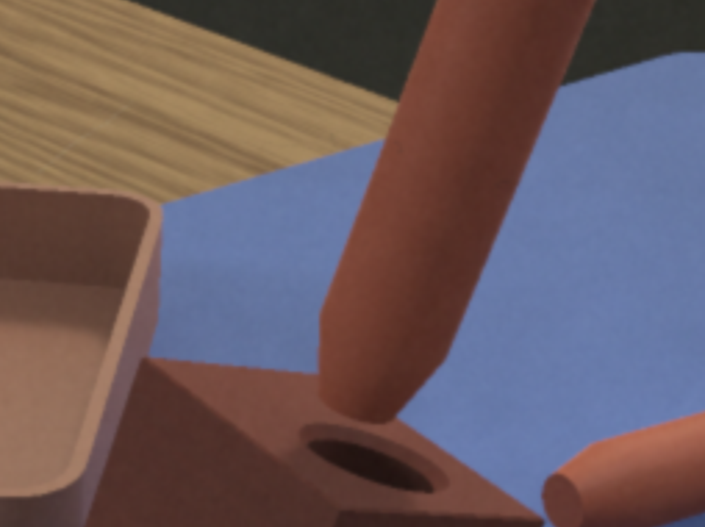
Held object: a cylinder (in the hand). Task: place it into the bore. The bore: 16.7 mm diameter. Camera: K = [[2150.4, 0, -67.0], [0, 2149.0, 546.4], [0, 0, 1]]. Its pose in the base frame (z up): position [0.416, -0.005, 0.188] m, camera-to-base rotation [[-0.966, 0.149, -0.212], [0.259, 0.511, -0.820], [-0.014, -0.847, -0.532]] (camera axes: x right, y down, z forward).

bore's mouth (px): (374, 457)
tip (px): (355, 404)
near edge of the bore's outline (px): (367, 475)
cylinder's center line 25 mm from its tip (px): (428, 219)
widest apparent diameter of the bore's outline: 135 px
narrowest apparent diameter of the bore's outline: 38 px
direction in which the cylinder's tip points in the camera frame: [-0.25, 0.84, 0.49]
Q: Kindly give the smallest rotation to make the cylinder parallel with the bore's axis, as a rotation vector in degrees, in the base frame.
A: [6, -3, 2]
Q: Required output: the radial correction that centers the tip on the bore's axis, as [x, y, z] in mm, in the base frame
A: [-3.5, 2.6, -1.0]
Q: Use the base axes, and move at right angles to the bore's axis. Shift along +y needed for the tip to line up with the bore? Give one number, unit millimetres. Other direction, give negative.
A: 2.6
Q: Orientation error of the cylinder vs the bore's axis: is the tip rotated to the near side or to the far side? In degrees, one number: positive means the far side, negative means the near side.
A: 7
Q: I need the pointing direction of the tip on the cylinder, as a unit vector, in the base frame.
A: [0.26, -0.04, -0.96]
